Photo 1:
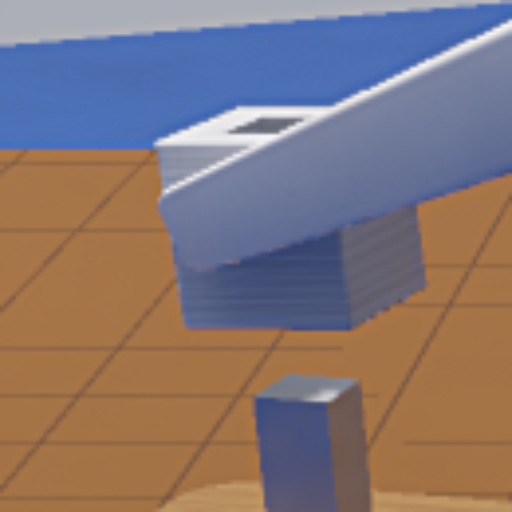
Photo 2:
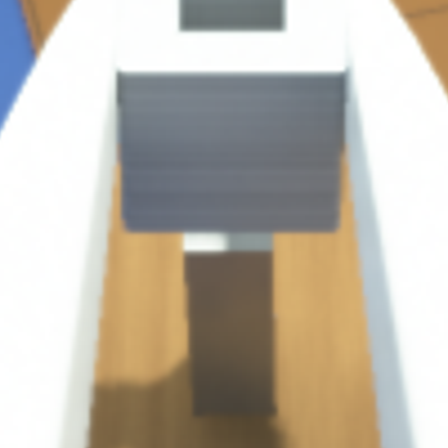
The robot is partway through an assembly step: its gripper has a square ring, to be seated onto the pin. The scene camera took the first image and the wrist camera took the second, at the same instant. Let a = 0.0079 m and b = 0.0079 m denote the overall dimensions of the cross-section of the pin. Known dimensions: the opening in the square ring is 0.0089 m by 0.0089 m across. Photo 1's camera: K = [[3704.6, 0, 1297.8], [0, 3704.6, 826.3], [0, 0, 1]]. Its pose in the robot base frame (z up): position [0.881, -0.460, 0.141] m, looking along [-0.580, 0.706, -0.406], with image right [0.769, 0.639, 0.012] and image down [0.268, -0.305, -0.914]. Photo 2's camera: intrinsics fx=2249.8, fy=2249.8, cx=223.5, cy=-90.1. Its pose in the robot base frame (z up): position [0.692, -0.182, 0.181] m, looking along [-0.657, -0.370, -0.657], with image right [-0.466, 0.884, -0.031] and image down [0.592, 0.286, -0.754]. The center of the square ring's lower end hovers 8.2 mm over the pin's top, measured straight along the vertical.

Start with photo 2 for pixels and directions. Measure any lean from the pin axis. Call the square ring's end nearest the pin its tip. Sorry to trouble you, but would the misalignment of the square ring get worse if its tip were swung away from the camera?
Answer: No
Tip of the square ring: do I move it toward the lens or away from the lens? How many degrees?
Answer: Away from the lens, 3°
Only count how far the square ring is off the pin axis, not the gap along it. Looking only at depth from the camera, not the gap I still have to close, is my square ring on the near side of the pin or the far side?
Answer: It's on the near side.
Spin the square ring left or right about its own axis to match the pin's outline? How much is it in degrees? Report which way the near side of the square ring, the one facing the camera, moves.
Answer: 0°
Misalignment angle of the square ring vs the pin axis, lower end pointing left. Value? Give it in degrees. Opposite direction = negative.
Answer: 2
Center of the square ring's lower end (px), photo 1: [307, 307]
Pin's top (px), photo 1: [307, 388]
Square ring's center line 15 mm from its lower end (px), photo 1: [286, 158]
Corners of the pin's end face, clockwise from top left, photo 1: [252, 396], [288, 374], [360, 379], [326, 402]
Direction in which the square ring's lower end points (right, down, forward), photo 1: [0.04, 0.93, 0.37]
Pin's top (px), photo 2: [227, 216]
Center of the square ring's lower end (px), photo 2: [231, 159]
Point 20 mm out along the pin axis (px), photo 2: [220, 56]
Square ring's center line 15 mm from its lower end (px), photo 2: [231, 26]
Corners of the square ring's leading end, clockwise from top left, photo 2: [129, 88], [332, 88], [340, 235], [121, 235]
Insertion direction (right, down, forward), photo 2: [0.03, 0.75, 0.66]
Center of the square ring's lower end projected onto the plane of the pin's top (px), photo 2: [233, 222]
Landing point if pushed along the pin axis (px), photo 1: [315, 387]
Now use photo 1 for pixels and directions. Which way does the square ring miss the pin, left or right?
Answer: right
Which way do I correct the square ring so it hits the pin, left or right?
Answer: left
